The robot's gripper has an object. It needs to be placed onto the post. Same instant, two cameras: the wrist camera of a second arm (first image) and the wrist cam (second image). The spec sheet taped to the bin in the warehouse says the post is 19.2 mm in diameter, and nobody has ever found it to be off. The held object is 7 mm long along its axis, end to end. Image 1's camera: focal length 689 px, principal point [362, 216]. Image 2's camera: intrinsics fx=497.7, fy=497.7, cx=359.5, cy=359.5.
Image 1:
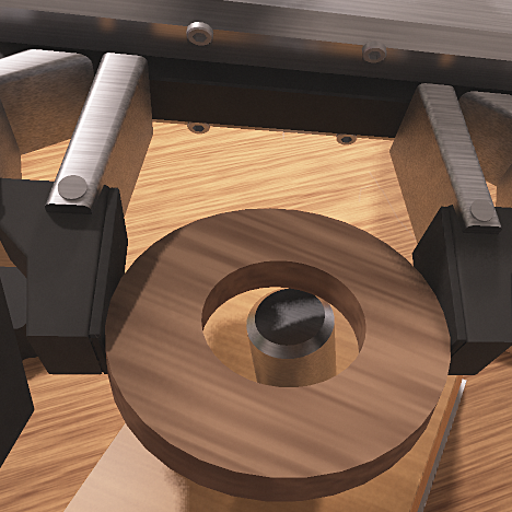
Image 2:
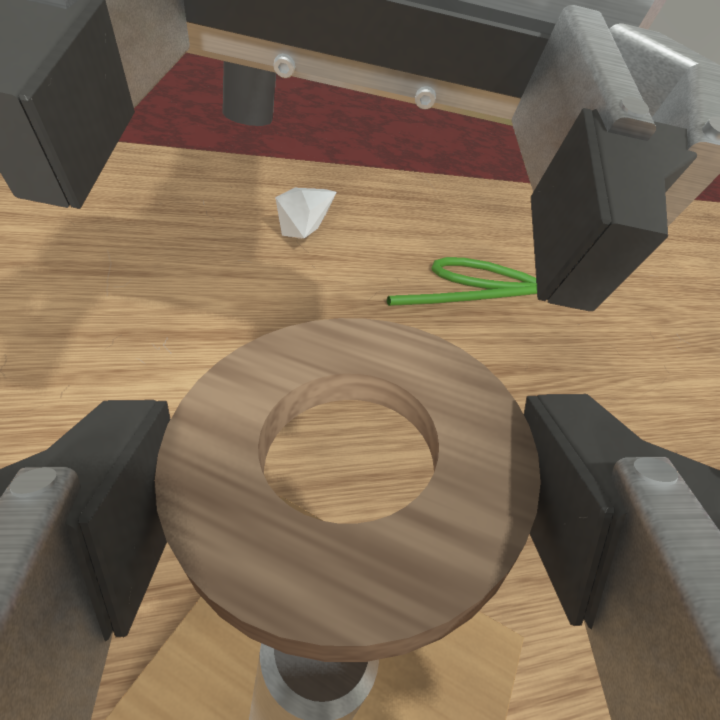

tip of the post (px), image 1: [289, 315]
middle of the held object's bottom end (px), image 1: [281, 345]
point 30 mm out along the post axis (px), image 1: [278, 219]
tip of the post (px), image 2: [322, 645]
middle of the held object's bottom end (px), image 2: [349, 464]
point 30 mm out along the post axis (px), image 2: [357, 551]
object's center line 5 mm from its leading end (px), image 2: [348, 446]
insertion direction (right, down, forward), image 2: [-0.19, 0.74, 0.64]
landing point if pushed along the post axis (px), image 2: [331, 527]
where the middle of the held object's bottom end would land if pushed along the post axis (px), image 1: [289, 401]
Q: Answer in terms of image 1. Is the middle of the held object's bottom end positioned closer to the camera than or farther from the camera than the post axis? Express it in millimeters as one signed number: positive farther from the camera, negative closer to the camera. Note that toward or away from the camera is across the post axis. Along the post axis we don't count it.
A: -20.5
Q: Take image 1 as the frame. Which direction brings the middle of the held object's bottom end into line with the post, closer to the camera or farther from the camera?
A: farther
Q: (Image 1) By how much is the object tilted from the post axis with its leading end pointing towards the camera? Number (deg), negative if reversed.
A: 3
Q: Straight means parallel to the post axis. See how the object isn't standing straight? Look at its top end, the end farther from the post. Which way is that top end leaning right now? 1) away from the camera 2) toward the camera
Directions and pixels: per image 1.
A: 1
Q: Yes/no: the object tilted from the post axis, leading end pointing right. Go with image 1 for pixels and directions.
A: no
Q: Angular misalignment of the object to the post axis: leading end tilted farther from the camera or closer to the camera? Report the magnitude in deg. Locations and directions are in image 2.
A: farther, 7°
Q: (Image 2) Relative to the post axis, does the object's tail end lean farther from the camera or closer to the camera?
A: closer
